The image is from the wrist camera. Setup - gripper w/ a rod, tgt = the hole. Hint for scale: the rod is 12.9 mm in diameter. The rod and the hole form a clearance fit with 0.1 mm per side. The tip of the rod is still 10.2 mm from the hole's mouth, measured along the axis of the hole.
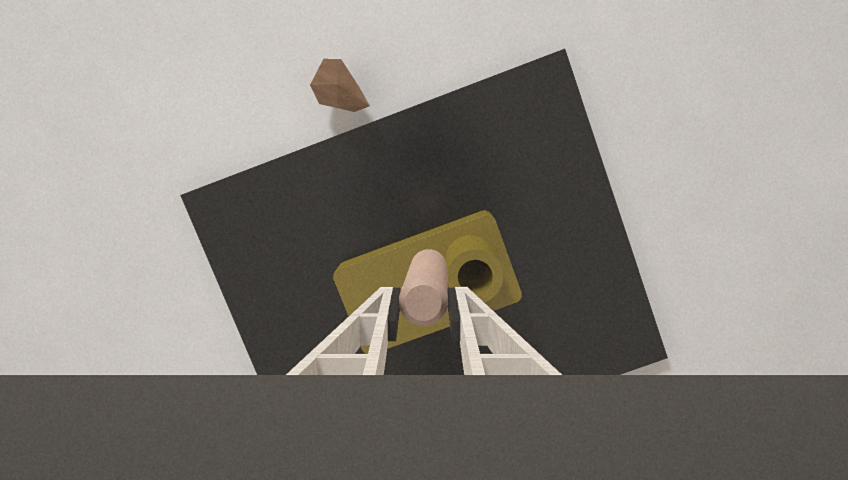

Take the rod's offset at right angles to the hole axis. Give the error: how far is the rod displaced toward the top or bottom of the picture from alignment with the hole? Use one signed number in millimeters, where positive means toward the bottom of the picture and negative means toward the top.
-5.9 mm

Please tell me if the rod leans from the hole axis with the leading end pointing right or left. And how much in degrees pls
right, 1 degree

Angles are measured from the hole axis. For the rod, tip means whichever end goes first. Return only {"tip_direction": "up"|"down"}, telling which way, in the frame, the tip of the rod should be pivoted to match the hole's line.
{"tip_direction": "up"}

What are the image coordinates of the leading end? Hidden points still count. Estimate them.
(428, 266)

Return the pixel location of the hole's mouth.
(475, 276)

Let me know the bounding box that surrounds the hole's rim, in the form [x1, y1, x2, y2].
[457, 259, 492, 293]

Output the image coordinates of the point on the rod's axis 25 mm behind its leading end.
(427, 276)

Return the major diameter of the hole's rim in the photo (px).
35 px

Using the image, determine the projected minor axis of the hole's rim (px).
34 px

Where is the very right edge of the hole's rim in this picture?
(492, 276)

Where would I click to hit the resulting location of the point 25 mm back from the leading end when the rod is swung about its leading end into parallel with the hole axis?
(428, 281)

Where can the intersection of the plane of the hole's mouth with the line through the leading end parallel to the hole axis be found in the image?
(428, 261)
